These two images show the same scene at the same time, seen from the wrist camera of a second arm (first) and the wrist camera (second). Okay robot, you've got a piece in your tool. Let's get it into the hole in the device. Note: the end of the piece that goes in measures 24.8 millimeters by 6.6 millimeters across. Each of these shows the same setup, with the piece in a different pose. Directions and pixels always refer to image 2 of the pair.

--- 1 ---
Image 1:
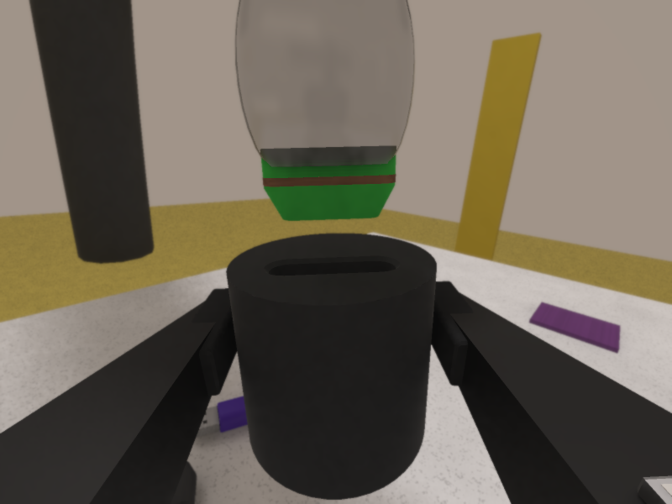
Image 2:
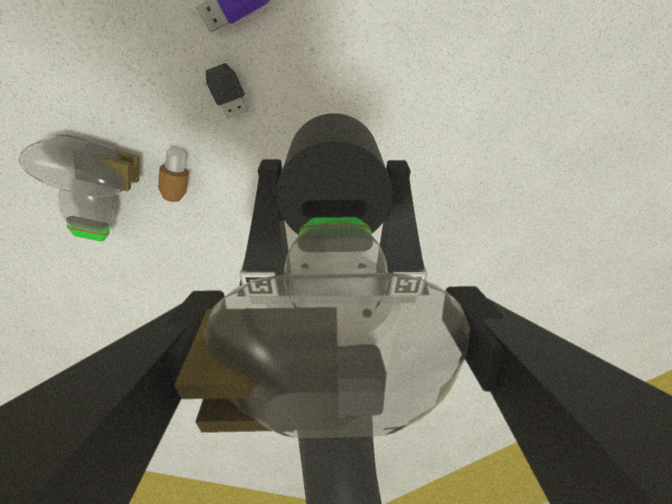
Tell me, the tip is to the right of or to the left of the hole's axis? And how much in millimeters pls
0.0 mm
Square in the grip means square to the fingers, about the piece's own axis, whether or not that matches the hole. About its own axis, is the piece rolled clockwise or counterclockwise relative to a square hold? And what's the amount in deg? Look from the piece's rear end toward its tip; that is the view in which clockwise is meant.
0°
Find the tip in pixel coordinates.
[335, 223]
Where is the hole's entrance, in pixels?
[334, 210]
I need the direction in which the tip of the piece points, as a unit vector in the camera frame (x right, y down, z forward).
[-0.02, -0.58, 0.81]

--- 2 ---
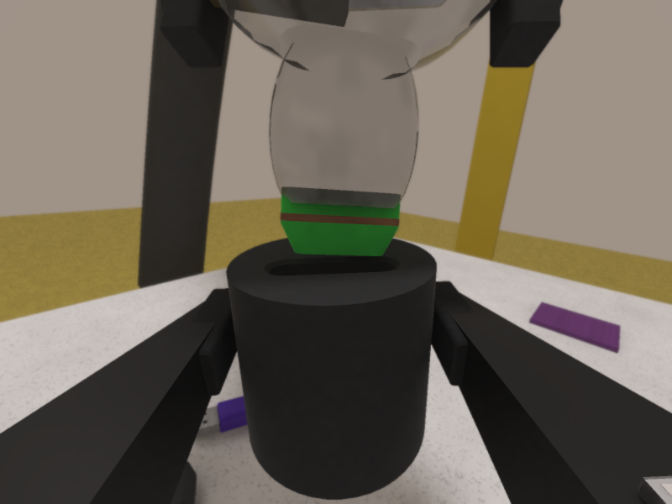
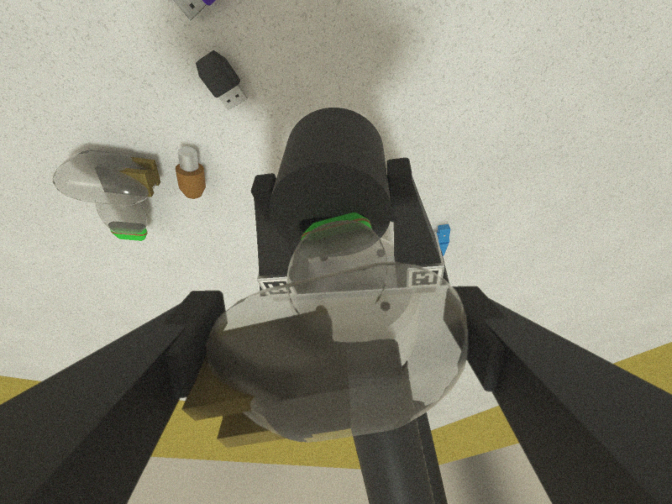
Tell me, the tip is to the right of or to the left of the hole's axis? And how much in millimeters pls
1.0 mm right
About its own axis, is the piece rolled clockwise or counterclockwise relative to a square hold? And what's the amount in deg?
16° counterclockwise
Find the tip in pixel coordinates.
[335, 223]
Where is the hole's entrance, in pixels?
[332, 225]
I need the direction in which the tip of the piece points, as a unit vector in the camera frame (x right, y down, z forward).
[-0.02, -0.58, 0.81]
